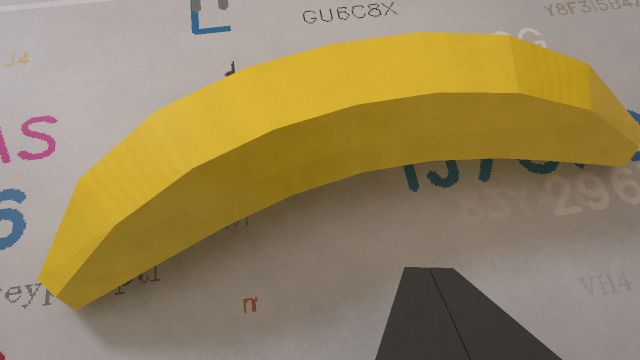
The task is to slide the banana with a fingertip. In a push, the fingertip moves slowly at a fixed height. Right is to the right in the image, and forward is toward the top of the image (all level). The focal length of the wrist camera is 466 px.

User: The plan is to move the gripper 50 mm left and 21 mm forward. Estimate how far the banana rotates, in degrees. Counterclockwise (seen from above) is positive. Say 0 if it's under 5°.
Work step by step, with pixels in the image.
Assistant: The push goes from [421, 303] to [160, 193].
In the image, it goes mostly left.
The center of mass is at [346, 133].
The push's line passes below the center of mass.
Pushing left, below the center of mass, turns it clockwise.
Answer: -13
